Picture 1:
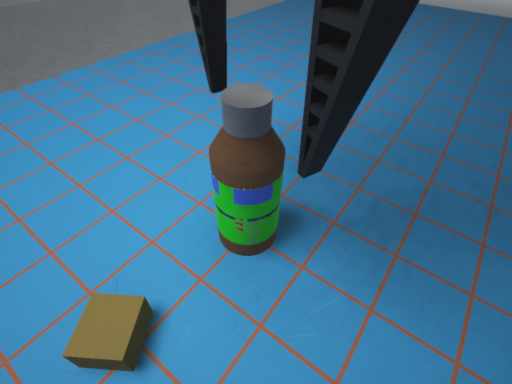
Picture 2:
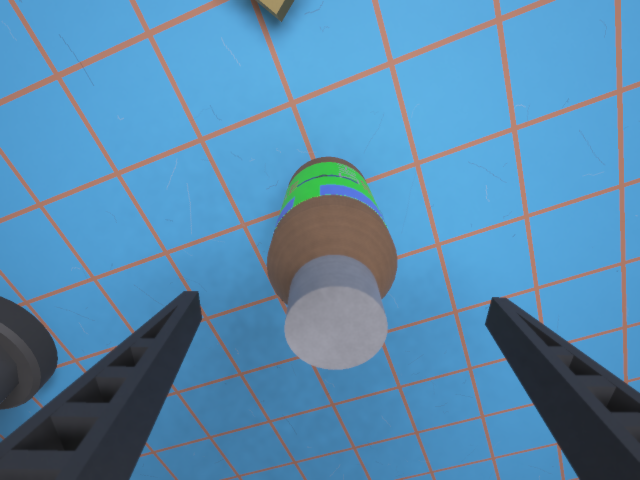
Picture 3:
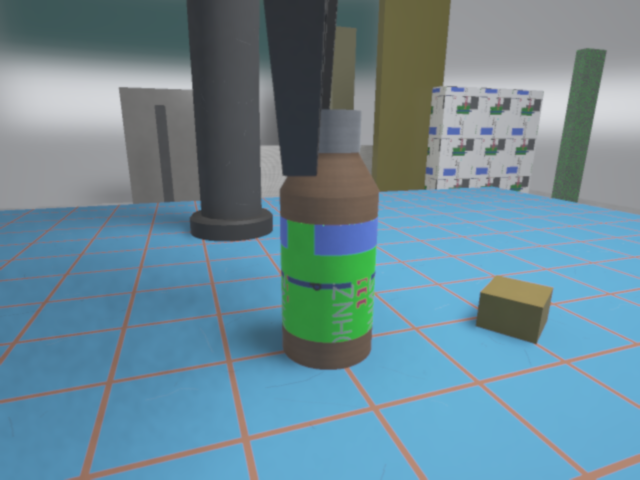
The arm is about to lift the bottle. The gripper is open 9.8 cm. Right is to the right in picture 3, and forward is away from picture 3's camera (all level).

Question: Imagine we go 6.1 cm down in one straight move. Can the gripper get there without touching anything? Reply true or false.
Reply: true
